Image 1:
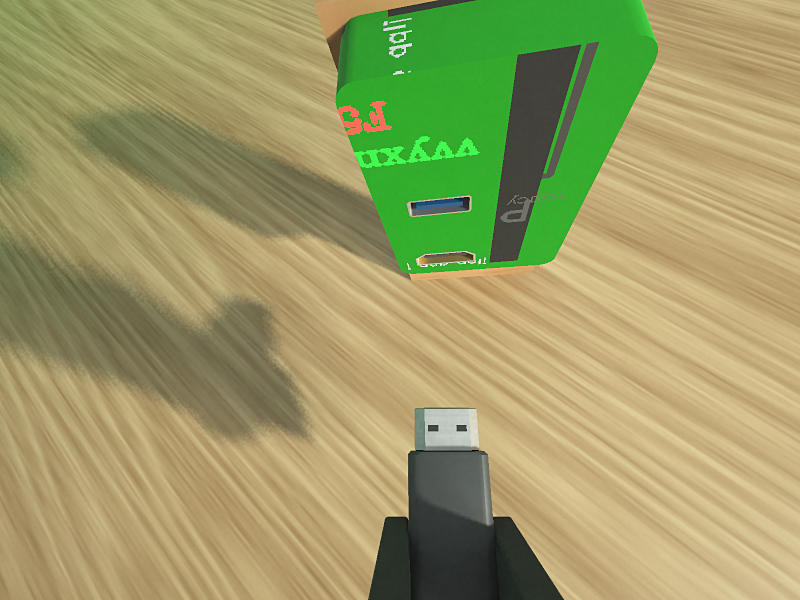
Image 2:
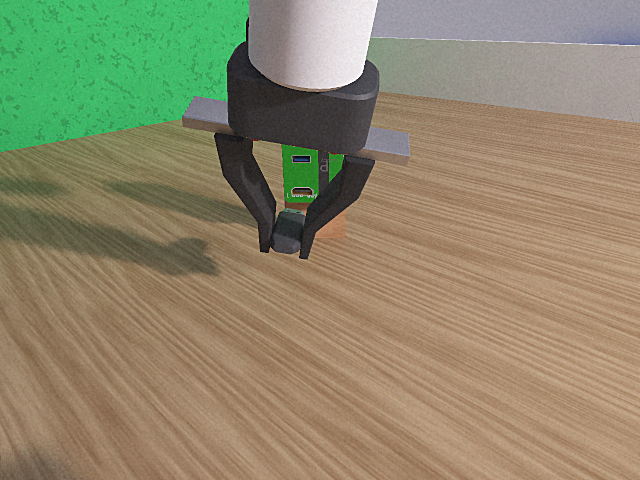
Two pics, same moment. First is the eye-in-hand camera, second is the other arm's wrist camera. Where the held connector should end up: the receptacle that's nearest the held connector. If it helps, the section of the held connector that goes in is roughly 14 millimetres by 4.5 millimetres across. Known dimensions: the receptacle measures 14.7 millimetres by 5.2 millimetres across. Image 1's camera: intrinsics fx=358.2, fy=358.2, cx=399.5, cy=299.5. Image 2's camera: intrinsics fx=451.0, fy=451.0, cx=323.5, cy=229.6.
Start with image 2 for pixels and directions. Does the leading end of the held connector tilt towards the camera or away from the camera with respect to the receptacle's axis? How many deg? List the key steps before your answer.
If it were straight, the held connector would be seen about 24° from end-on
It's seen about 25° from end-on
Its tail end leans 25 - 24 = 1° away from the camera, so its leading end points towards the camera
Final answer: 1° towards
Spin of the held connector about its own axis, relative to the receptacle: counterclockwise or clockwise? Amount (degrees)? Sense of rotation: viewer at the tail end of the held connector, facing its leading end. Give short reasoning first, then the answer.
Across its leading end, its midline runs from [282, 210] to [304, 214]
Matched to the receptacle, that would run from [282, 212] to [304, 212]
So it's rolled about 10° clockwise
Final answer: 10° clockwise
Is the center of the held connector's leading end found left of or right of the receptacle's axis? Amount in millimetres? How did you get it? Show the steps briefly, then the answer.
Leading end at [293, 212], receptacle at [302, 191]
Gap along the axis ≈ 38.3 mm
Pushed straight in, it lands at [299, 190]
Its miss has a component of 2.5 px left
Scale that way ≈ 1.42 px/mm
Offset = 2.5 / 1.42 = 1.8 mm
Final answer: 1.8 mm left
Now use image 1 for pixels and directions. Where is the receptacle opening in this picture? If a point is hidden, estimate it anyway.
[445, 257]
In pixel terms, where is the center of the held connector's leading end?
[445, 408]
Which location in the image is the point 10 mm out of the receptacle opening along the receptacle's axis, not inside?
[447, 293]
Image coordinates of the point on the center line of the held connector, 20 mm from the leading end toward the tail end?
[449, 508]
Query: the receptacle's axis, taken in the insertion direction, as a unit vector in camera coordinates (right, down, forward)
[0.00, -0.94, 0.35]
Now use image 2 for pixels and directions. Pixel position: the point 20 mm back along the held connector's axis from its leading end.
[290, 225]
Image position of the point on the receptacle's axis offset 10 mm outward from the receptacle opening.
[300, 196]
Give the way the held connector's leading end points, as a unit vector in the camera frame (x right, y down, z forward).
[0.05, -0.44, 0.90]
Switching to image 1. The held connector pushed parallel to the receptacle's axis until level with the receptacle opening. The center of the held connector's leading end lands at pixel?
[438, 257]
